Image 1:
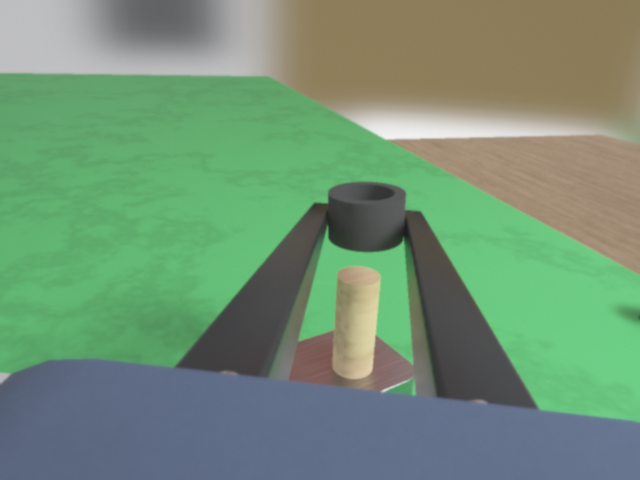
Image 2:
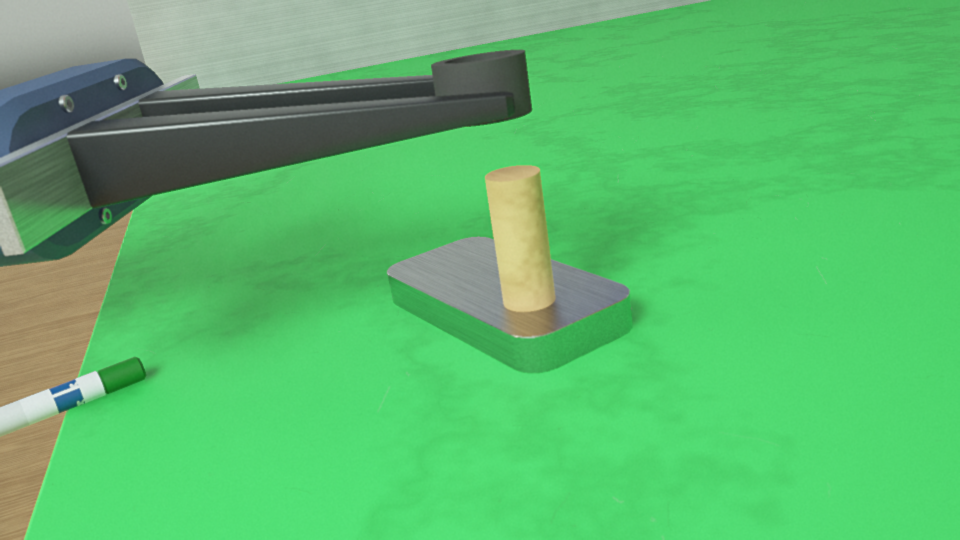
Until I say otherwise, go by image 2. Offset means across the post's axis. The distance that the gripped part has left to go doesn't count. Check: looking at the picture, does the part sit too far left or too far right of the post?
Too far left

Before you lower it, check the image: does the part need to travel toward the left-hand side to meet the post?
No

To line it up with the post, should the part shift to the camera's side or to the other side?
the other side

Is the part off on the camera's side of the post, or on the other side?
the camera's side

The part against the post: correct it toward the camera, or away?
away

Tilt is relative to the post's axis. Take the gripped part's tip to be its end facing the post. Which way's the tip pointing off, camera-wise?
Toward the camera.
